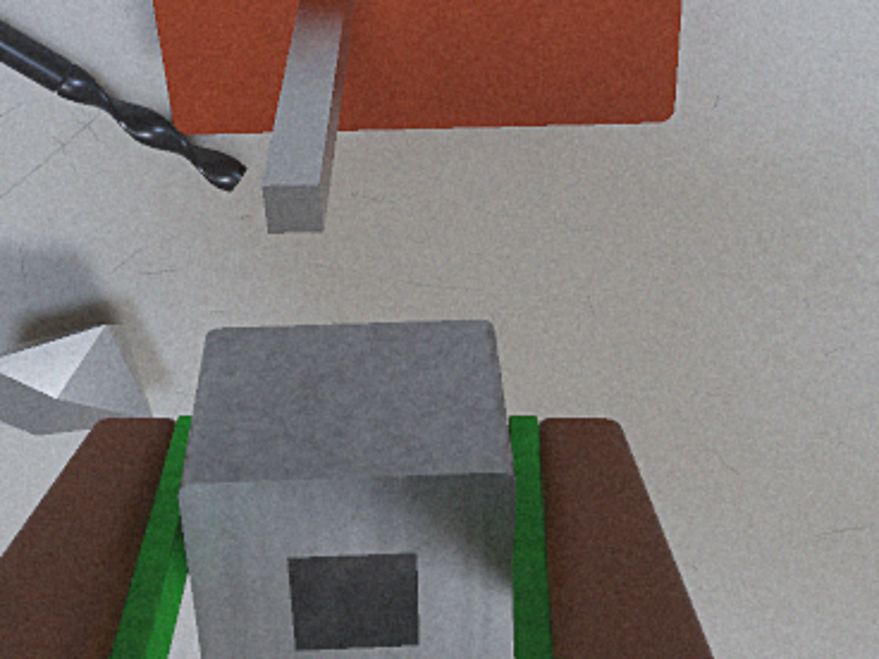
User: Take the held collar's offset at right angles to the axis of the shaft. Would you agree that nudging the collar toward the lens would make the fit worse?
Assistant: Yes
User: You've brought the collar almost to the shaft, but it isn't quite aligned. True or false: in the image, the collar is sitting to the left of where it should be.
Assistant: False
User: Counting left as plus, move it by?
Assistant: 9 mm
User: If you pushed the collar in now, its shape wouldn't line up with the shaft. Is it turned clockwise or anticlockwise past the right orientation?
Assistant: It's turned clockwise past it.
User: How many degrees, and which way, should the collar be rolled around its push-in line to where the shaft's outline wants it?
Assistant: 2° counterclockwise.
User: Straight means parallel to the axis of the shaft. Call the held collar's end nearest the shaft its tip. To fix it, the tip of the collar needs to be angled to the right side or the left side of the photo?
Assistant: It needs to be angled to the right side.
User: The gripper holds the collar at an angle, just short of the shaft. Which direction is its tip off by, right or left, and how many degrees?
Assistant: Left, 2 degrees
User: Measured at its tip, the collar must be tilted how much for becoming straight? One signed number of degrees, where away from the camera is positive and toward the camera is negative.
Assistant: -5°
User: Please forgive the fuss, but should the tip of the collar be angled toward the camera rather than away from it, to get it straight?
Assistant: Yes
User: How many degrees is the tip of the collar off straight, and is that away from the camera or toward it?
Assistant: 5°, away from the camera
